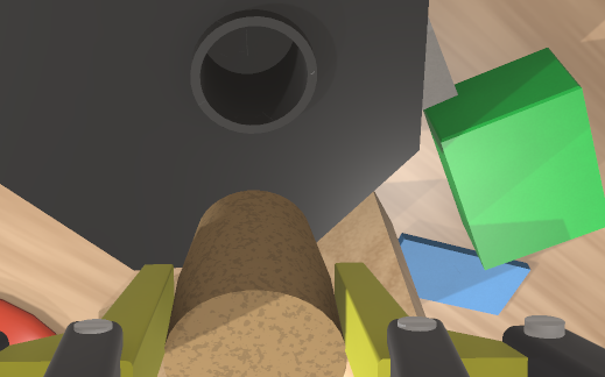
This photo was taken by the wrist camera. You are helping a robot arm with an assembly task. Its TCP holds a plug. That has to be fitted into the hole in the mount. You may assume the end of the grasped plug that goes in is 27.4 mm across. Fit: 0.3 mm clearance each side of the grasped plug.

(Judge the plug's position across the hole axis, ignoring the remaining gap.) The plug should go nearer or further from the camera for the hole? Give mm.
Nearer, 3 mm.
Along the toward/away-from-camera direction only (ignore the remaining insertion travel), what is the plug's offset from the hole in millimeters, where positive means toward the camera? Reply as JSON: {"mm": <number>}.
{"mm": -3}
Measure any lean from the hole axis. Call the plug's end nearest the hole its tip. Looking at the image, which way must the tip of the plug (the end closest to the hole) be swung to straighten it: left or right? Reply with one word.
left
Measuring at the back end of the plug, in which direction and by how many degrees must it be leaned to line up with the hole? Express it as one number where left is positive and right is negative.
-3°
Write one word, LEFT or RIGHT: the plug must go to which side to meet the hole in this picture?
RIGHT
